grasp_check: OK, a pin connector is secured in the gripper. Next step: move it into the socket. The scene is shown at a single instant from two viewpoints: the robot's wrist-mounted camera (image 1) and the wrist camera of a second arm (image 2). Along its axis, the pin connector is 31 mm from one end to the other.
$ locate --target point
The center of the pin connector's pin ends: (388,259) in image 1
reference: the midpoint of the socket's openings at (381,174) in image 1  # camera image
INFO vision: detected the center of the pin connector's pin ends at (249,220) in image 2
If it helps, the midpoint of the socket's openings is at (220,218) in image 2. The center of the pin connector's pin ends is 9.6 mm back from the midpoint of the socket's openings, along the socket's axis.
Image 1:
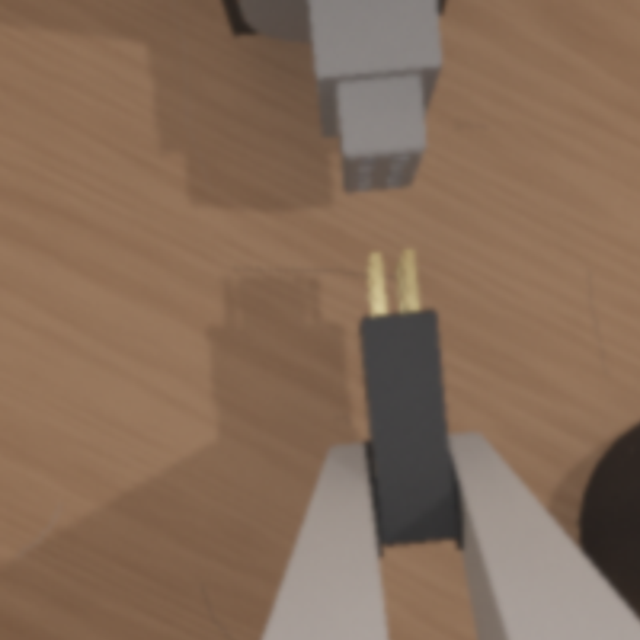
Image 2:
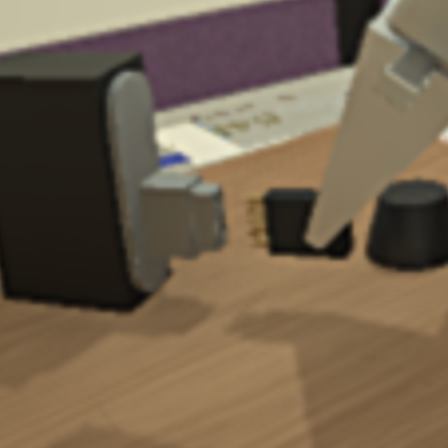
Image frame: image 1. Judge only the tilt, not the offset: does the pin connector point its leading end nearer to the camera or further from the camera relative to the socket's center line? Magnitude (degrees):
0.0 degrees
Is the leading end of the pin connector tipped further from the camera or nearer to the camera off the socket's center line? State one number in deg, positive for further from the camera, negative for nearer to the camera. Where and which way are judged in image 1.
0.0
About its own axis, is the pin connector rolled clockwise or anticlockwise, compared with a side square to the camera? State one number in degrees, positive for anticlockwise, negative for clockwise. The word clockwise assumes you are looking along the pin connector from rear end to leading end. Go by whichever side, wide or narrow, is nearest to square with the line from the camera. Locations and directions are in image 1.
-3.6
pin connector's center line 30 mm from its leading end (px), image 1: (412,518)
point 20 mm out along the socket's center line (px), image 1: (397,351)
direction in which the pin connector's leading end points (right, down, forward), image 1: [-0.10, -0.99, -0.09]
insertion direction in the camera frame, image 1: [-0.10, -0.99, -0.09]
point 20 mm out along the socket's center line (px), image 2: (281,221)
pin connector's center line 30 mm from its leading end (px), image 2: (344,225)
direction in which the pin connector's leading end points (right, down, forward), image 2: [-0.97, 0.00, 0.24]
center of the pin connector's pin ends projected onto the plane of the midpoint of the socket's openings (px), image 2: (220,218)
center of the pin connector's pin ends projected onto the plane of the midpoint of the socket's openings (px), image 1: (380,174)
